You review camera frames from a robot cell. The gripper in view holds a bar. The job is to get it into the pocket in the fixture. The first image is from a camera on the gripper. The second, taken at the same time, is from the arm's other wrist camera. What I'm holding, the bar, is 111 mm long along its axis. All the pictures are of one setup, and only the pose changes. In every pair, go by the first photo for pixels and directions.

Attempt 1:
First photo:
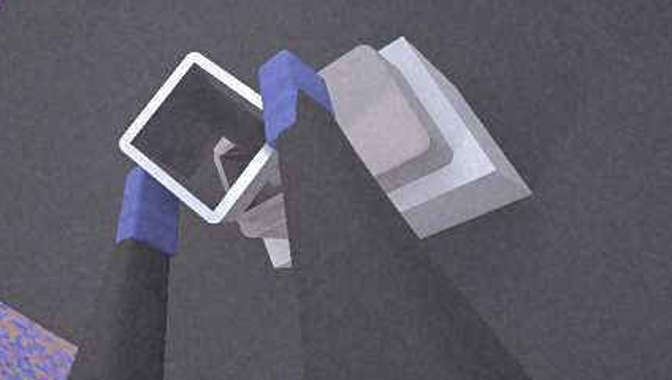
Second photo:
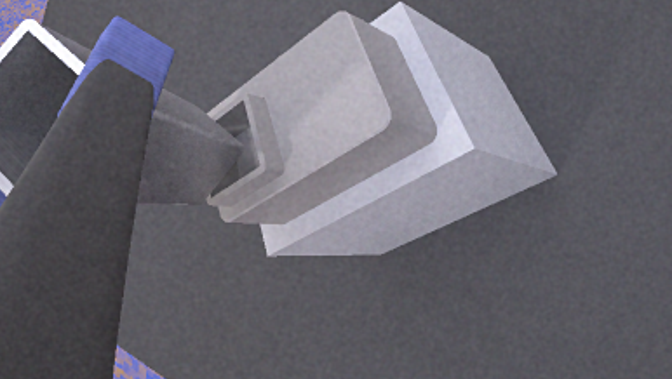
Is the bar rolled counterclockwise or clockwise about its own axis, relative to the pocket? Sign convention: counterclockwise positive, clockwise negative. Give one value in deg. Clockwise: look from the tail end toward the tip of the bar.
29

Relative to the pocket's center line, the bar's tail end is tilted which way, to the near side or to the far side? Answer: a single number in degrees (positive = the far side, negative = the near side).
-32
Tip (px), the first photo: (228, 175)

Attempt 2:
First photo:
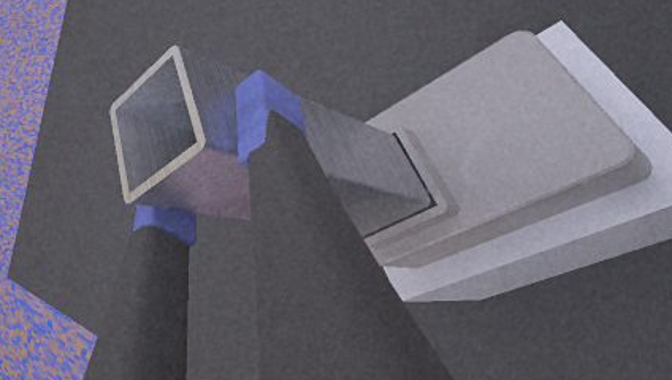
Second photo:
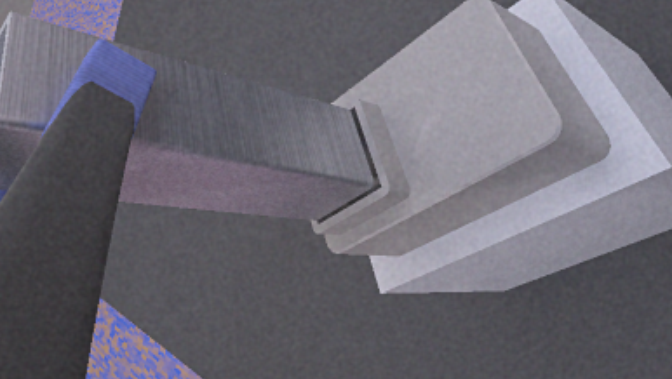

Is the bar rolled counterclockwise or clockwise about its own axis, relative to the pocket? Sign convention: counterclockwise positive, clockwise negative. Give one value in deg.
0

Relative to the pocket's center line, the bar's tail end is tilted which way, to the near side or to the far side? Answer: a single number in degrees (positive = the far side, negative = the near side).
0
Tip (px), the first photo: (376, 184)

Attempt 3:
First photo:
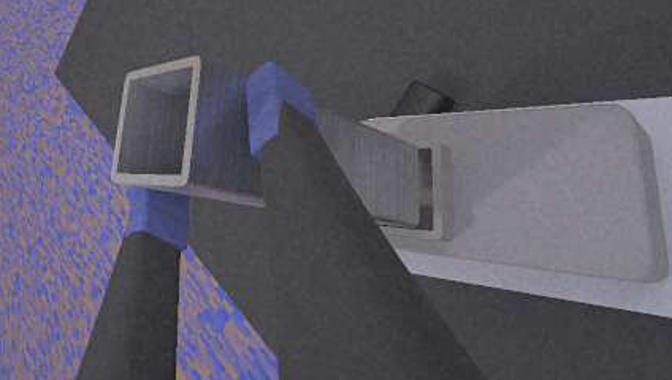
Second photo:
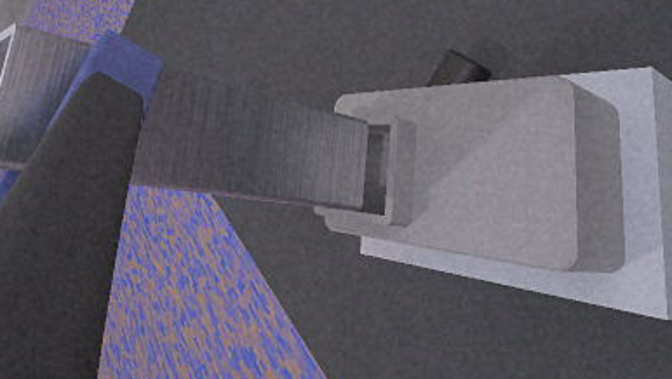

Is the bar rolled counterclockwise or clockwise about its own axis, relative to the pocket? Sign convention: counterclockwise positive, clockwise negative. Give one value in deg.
0

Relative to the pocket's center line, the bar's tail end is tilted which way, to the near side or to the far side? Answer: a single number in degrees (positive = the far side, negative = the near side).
0
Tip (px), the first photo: (377, 183)

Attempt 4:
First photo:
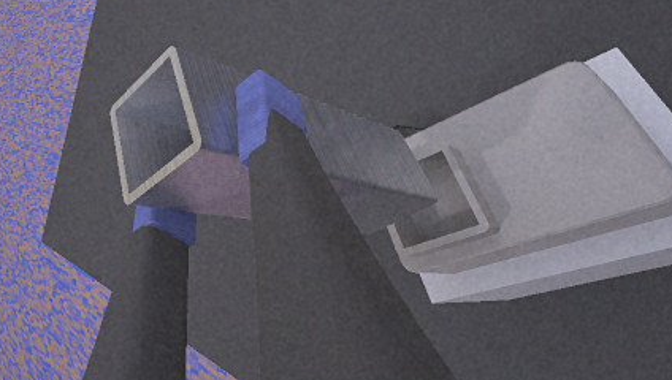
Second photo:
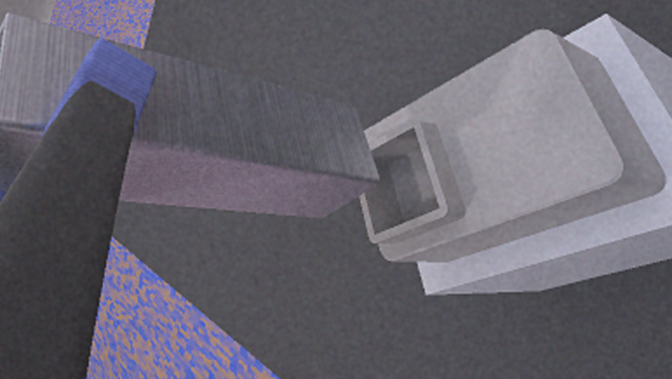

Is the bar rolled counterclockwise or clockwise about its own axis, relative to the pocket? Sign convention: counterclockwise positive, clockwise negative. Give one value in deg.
5

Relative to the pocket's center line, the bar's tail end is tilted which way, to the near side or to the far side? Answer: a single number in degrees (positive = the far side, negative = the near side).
0
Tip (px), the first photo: (382, 181)

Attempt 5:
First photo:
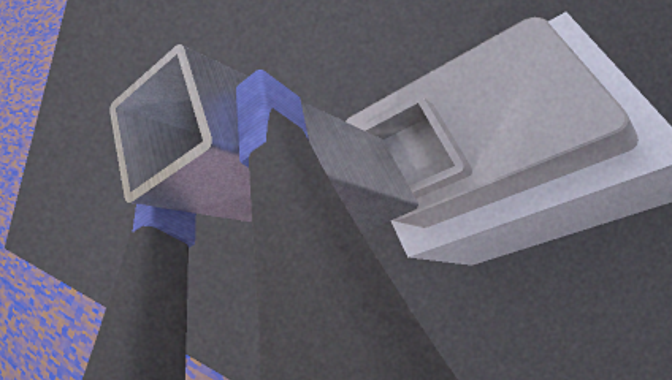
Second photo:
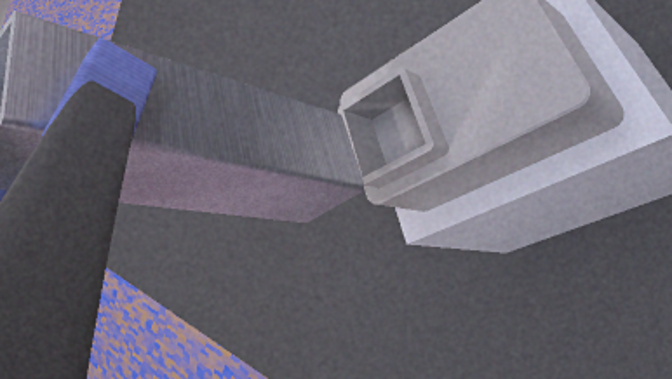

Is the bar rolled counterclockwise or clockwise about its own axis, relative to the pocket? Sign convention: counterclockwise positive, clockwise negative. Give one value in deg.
2

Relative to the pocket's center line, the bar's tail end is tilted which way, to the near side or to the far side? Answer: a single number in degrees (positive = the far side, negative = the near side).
0
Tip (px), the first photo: (364, 187)

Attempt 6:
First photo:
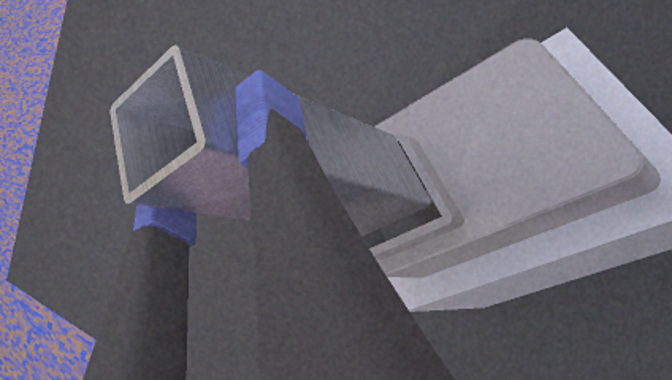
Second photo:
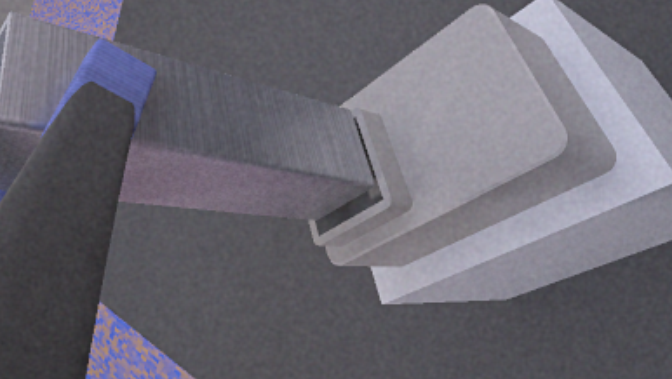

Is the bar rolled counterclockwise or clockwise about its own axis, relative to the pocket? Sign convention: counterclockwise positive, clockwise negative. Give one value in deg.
0

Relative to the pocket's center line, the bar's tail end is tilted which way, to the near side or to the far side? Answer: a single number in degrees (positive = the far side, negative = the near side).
0
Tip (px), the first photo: (376, 184)
